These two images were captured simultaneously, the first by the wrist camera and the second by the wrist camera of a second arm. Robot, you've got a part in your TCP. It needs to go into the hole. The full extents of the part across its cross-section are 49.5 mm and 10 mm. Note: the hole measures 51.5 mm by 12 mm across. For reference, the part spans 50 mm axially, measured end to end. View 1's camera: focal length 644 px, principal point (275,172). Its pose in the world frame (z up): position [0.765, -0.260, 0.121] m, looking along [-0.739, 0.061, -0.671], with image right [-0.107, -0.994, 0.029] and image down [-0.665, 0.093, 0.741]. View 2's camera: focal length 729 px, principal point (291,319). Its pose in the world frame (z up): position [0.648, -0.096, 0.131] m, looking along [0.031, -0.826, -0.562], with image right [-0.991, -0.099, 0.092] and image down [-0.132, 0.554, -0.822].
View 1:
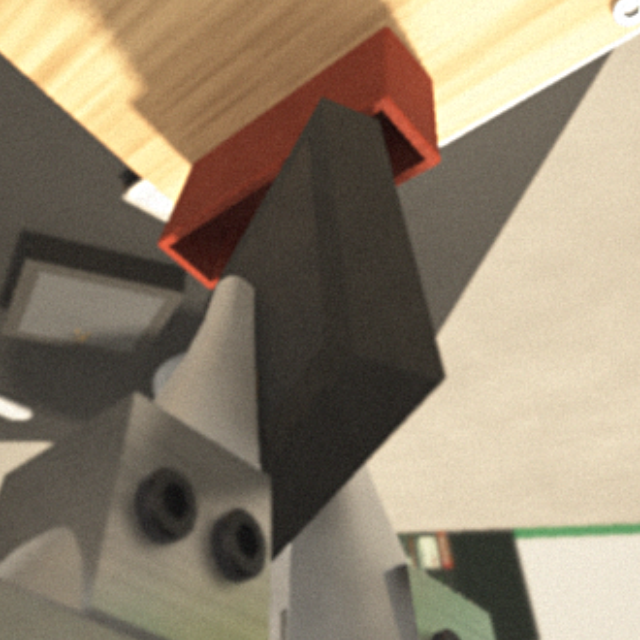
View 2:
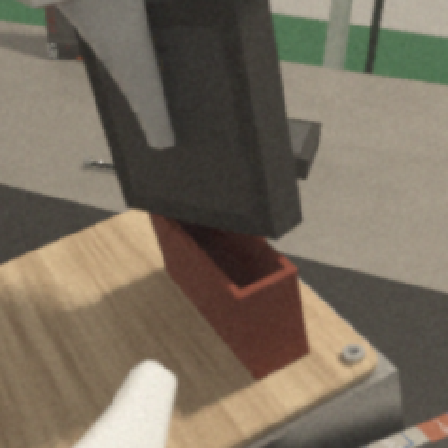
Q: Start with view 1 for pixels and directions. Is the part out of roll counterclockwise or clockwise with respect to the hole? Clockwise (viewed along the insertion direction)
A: Counterclockwise
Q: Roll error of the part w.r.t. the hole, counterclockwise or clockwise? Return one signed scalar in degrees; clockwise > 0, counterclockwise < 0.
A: -23
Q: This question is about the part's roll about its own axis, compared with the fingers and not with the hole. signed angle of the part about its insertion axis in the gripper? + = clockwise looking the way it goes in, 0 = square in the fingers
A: -24°
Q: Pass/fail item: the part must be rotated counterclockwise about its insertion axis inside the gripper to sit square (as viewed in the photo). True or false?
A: False
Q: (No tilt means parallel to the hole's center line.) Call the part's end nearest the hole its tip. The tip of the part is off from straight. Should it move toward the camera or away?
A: toward
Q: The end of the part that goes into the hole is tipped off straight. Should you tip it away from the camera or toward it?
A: toward
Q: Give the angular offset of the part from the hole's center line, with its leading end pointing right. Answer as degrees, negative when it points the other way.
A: -8
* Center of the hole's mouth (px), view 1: (285,207)
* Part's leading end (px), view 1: (282,220)
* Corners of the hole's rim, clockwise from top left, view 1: (167,246), (382,109), (426,160), (210,282)
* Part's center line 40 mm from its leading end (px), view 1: (285,422)
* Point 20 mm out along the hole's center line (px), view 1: (267,288)
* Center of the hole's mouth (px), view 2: (212,227)
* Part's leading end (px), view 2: (209,215)
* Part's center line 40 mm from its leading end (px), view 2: (170,43)
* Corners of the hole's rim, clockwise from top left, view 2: (150,194), (190,177), (286,267), (239,290)
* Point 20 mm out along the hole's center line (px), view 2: (193,155)
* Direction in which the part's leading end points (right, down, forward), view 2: [0.15, 0.83, 0.54]
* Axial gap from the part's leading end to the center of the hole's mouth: 3.7 mm
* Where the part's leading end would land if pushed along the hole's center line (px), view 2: (212,227)
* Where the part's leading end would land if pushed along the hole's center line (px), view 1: (285,207)
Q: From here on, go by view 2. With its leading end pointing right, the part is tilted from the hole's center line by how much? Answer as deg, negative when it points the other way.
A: -1
